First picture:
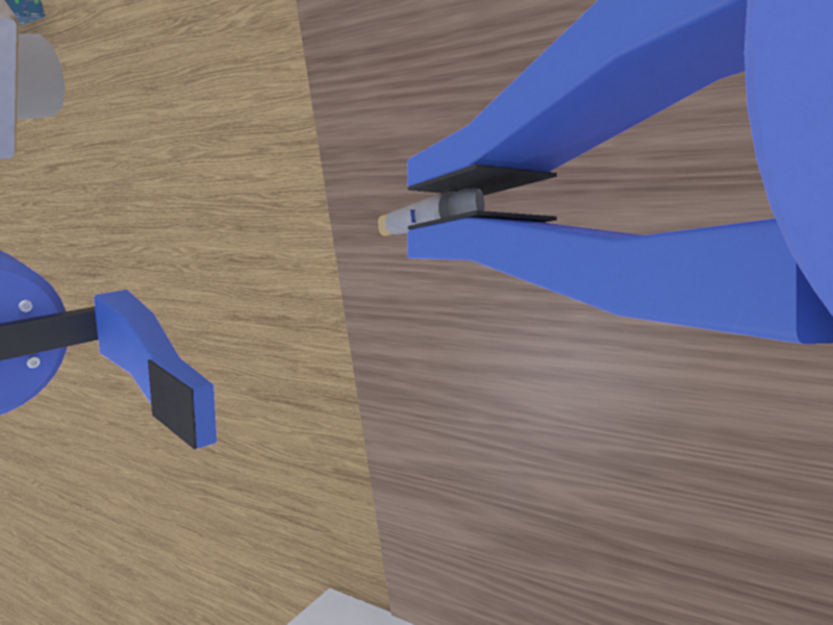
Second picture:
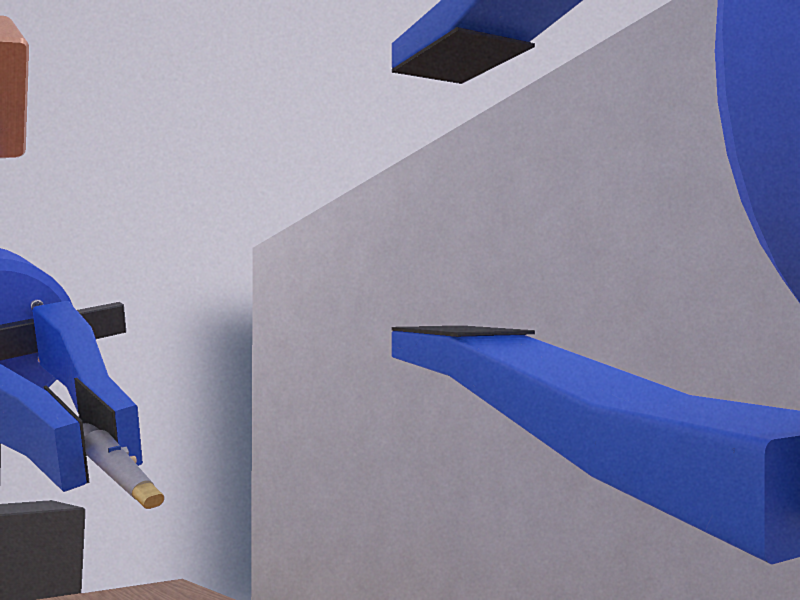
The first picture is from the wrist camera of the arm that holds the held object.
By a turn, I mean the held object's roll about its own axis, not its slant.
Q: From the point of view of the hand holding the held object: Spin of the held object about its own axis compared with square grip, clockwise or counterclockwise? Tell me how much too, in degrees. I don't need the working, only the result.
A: counterclockwise, 6°
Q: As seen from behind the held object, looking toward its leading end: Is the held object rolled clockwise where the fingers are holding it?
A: no
